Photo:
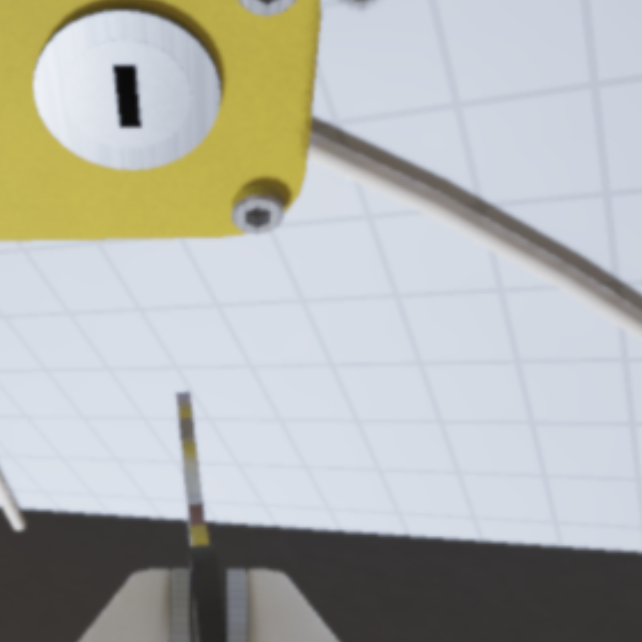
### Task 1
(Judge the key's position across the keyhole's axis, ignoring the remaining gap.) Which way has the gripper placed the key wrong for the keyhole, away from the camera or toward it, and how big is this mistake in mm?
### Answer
Away from the camera, 40.0 mm.
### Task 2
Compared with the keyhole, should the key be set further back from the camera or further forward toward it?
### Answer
Further forward
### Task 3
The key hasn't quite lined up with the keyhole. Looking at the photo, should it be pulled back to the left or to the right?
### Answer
It should be pulled back to the left.
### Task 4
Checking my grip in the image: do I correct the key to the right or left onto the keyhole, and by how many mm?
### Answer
Left, 7.6 mm
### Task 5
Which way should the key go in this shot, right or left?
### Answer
It should go left.
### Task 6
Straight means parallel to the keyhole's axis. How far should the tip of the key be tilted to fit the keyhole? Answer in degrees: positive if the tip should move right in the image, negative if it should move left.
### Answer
+6°
